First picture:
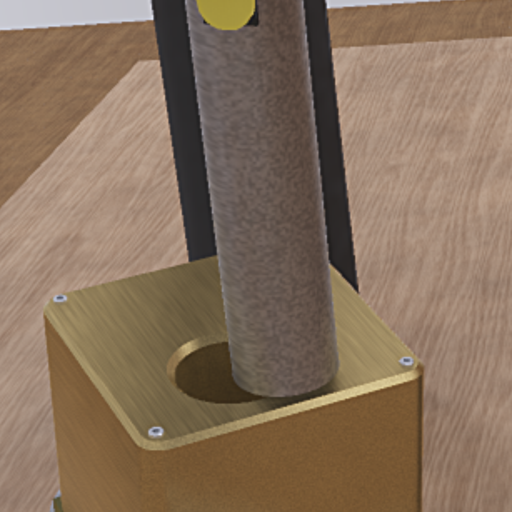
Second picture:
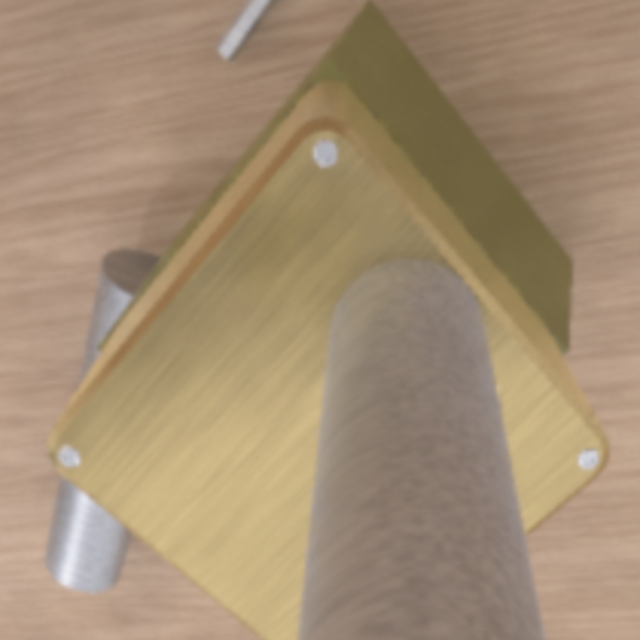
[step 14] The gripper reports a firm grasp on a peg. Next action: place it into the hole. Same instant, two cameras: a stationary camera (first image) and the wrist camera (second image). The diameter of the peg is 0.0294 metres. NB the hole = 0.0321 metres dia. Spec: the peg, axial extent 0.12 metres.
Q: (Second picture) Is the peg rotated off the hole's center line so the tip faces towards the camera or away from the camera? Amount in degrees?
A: 5° towards

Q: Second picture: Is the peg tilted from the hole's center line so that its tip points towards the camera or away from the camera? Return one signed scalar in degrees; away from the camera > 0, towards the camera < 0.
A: -5

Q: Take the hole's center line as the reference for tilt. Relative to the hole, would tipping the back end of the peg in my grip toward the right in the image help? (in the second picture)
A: Yes

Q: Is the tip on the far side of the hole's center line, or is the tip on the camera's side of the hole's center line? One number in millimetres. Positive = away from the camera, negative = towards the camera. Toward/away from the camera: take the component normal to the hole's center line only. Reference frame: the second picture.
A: -15

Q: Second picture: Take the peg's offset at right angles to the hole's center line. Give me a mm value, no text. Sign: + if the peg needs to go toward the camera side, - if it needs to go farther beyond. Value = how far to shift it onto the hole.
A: -15

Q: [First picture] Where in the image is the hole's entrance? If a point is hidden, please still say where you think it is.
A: (232, 366)

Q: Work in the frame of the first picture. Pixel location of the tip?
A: (286, 368)

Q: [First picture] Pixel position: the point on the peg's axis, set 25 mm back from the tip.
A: (277, 289)

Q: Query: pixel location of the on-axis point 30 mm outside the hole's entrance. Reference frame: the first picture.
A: (228, 274)

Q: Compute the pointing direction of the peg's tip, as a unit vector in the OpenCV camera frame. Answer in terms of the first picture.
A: [0.05, 0.87, 0.48]

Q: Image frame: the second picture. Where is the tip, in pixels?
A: (406, 342)

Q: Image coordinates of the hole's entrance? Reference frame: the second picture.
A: (411, 421)

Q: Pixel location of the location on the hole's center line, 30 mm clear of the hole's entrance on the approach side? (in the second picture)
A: (420, 481)

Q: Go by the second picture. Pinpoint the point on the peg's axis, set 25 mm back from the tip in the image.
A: (409, 399)

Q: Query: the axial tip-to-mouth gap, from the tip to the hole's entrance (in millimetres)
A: 2

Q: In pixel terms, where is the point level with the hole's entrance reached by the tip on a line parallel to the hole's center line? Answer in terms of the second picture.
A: (406, 340)

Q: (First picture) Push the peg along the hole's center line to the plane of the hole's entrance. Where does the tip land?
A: (286, 373)

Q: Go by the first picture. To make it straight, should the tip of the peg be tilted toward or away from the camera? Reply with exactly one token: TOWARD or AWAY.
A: AWAY

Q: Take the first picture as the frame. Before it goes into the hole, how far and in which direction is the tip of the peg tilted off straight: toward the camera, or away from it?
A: 3° toward the camera

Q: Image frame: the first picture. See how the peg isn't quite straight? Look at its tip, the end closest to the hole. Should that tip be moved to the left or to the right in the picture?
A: Left
